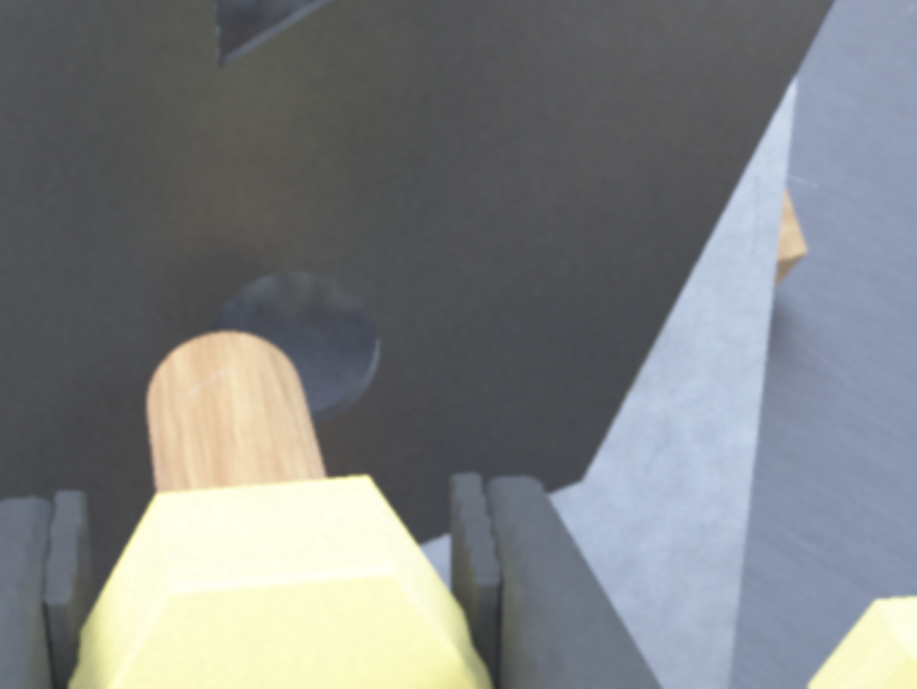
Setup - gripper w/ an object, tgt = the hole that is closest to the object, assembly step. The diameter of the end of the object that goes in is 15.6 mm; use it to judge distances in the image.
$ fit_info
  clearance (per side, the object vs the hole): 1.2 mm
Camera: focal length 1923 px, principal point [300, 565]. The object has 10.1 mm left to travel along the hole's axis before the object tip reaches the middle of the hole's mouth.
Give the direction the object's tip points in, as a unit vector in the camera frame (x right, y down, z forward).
[-0.12, -0.52, 0.84]
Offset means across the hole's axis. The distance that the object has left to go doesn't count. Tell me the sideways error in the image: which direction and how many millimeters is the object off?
Left, 7.4 mm
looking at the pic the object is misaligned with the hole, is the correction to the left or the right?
to the right
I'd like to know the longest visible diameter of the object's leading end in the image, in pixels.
114 px
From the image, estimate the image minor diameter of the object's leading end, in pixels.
101 px
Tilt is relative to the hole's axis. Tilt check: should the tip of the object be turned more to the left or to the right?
right
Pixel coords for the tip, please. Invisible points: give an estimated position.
[223, 394]
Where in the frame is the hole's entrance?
[293, 350]
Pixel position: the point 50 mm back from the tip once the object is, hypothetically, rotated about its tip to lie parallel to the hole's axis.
[225, 686]
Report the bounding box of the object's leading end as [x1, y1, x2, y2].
[166, 342, 280, 444]
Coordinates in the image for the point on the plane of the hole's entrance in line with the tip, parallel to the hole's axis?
[223, 350]
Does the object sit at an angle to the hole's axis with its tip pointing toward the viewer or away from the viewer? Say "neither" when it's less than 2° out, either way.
neither
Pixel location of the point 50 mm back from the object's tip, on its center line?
[277, 678]
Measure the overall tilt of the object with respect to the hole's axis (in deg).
5°
